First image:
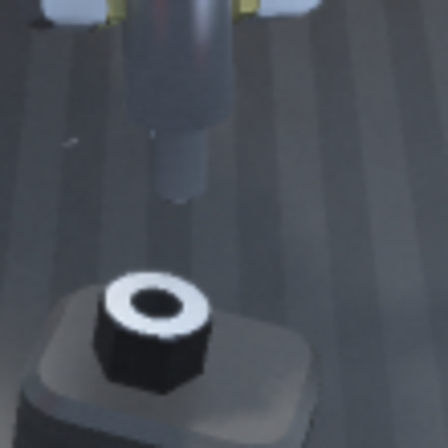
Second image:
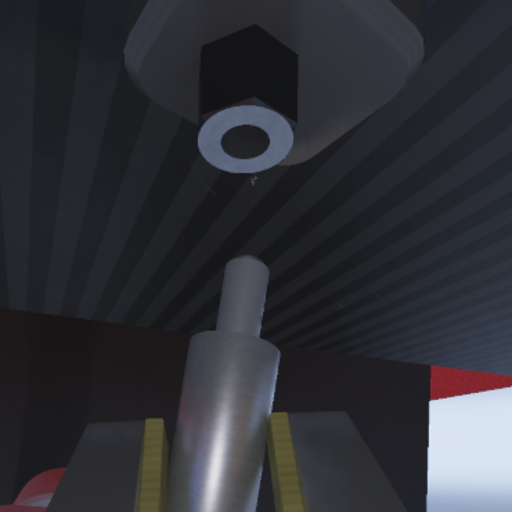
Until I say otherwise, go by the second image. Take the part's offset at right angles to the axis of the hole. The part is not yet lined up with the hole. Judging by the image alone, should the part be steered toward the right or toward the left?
Toward the left

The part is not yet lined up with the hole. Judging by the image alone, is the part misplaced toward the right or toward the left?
Toward the right

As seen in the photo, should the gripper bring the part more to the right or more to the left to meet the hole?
It should bring it more to the left.

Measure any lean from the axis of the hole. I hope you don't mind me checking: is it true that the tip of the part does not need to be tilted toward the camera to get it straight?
No

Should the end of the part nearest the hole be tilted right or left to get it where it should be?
left

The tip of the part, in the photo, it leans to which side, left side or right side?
right
